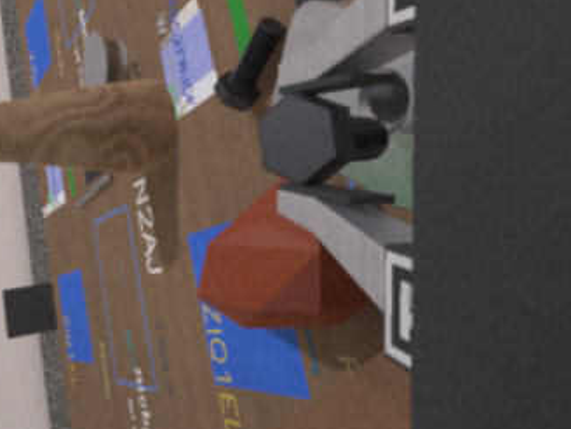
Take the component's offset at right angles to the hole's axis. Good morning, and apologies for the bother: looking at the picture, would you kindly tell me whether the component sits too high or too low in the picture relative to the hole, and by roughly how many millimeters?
Too low, by 10.5 mm

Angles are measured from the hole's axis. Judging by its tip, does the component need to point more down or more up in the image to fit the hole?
up

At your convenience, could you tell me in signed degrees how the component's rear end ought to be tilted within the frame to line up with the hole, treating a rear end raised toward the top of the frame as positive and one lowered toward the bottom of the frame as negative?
-2°

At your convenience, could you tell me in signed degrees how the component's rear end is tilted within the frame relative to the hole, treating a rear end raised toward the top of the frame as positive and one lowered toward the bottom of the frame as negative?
+2°

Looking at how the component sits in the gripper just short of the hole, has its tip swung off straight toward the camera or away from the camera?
Its tip has swung 23° away from the camera.
